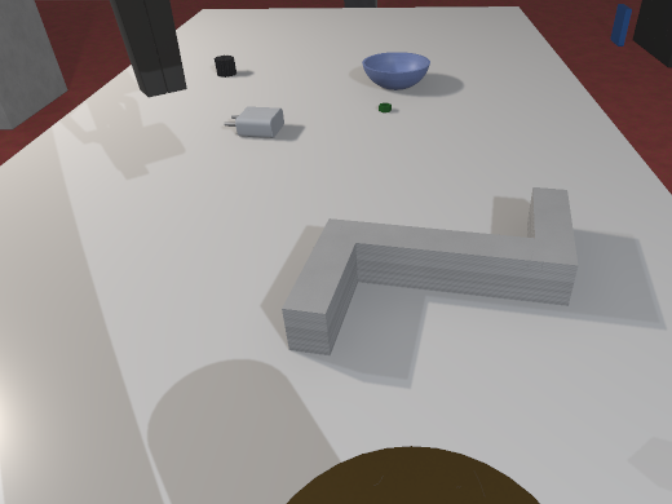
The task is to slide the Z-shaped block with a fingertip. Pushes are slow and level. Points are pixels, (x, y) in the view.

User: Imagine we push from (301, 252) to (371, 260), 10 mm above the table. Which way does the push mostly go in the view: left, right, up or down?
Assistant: right

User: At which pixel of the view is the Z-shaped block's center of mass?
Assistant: (444, 260)

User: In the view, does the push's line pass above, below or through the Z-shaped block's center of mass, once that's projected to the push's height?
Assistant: Through it

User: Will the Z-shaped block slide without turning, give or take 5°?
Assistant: Yes.
